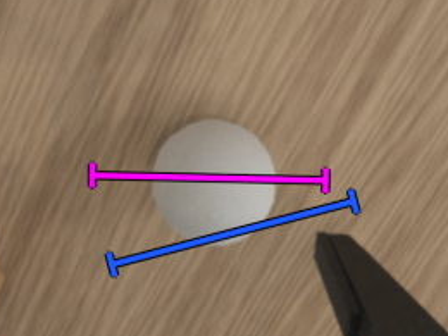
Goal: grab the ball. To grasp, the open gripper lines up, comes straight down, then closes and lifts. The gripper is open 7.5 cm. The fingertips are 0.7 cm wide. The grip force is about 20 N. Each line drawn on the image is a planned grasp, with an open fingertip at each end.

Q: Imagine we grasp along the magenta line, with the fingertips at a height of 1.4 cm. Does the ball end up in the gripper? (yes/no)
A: yes
